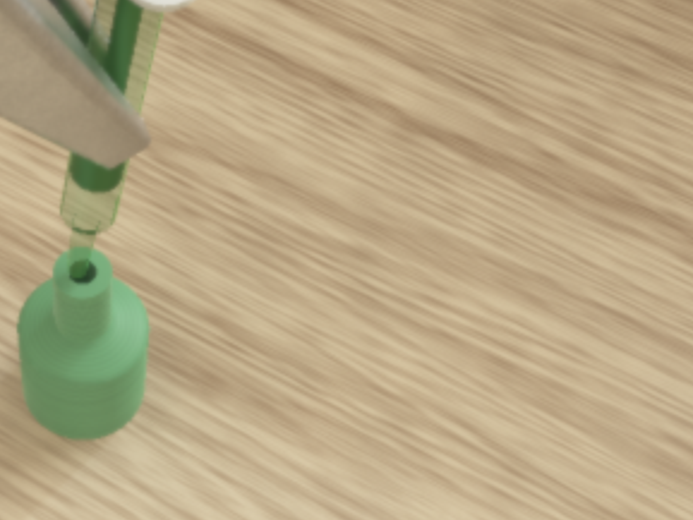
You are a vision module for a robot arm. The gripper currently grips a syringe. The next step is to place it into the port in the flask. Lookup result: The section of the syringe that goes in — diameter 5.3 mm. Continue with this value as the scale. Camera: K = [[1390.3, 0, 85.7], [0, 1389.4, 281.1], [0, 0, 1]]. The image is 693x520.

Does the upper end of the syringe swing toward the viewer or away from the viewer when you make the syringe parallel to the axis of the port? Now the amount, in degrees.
1.6° toward
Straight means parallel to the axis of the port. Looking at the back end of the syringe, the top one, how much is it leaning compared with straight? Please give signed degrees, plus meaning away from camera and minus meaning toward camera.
+1.6°
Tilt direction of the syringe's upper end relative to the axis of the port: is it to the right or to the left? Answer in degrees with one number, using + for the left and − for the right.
-6.7
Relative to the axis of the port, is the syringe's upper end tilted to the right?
yes
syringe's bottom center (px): [76, 269]
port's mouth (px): [82, 272]
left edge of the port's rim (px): [68, 272]
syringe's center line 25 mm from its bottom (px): [90, 201]
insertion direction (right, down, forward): [0.00, 0.51, 0.86]
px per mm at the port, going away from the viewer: 4.0
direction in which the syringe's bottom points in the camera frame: [-0.11, 0.53, 0.84]
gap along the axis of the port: 1.8 mm
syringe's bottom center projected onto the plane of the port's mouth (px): [76, 274]
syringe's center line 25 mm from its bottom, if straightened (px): [75, 203]
